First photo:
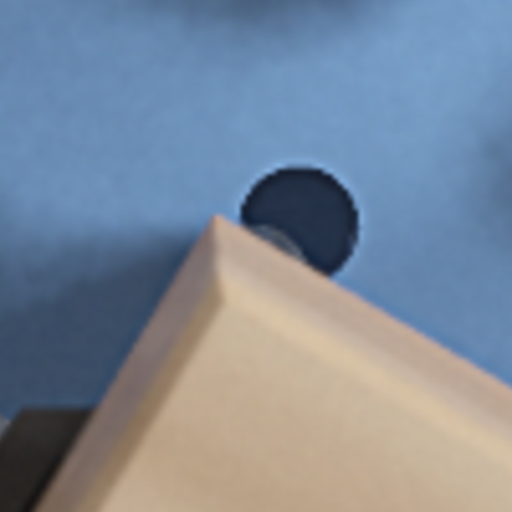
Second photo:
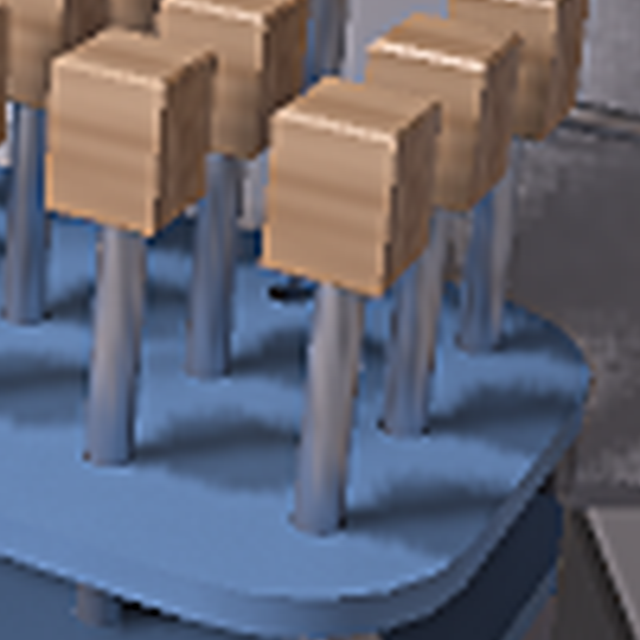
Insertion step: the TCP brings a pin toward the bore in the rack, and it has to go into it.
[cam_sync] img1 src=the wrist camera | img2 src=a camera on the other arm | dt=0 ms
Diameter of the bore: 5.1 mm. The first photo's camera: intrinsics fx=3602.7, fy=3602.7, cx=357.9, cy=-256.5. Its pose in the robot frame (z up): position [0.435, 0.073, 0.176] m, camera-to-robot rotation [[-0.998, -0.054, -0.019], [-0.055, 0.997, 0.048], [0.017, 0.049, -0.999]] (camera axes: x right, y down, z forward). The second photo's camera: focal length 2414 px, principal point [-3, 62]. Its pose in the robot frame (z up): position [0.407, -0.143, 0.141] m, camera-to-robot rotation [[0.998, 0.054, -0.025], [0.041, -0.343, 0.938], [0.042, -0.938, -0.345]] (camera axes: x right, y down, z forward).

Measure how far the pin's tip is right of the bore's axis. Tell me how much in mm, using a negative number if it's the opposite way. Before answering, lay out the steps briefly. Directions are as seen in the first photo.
Tip at [252, 279], bore at [299, 225]
Gap along the axis ≈ 0.3 mm
Pushed straight in, it lands at [252, 277]
Its miss has a component of 46.6 px left
Scale that way ≈ 23.78 px/mm
Offset = 46.6 / 23.78 = 2.0 mm
So: -2.0
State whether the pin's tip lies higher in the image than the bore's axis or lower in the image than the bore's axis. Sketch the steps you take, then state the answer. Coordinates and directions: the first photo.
Tip at [252, 279], bore at [299, 225]
Gap along the axis ≈ 0.3 mm
Pushed straight in, it lands at [252, 277]
Its miss has a component of 51.8 px down in the image
Scale that way ≈ 23.58 px/mm
Offset = 51.8 / 23.58 = 2.2 mm
So: Lower
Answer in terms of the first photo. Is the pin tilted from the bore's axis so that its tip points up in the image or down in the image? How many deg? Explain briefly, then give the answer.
Tip at [252, 279]
30 mm back along its center line: [268, 391]
If it were straight, that would be at [241, 455]
The difference has a component of 62.5 px up in the image
At about 29.38 px/mm, that's 62.5 / 29.38 = 2.1 mm
Its tail end leans asin(2.1 / 30) = 4° that way, so its tip points down in the image
So: Down, 4 degrees
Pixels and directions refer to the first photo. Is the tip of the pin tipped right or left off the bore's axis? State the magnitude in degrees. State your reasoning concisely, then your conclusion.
Tip at [252, 279]
30 mm back along its center line: [268, 391]
If it were straight, that would be at [241, 455]
The difference has a component of 27.6 px right
At about 29.7 px/mm, that's 27.6 / 29.7 = 0.9 mm
Its tail end leans asin(0.9 / 30) = 2° that way, so its tip points left
So: Left, 2 degrees
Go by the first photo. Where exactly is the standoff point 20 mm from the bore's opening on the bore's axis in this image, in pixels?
[299, 325]
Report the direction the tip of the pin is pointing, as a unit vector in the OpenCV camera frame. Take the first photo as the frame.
[-0.05, 0.02, 1.00]
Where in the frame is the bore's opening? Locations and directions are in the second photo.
[290, 294]
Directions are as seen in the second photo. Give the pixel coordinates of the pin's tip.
[305, 283]
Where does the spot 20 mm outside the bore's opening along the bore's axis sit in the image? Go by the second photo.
[305, 126]
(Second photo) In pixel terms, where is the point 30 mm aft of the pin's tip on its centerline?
[323, 37]
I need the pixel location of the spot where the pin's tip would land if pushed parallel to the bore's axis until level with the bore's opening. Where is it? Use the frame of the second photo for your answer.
[305, 285]
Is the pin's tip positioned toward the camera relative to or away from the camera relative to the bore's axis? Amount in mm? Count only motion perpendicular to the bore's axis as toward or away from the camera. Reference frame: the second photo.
Away, 2.5 mm
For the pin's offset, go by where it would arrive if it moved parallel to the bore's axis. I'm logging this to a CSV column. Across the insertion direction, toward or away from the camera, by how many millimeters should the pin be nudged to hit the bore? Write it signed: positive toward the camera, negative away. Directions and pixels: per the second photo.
2.5
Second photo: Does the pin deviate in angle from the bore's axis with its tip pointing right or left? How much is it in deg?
Right, 1 degree
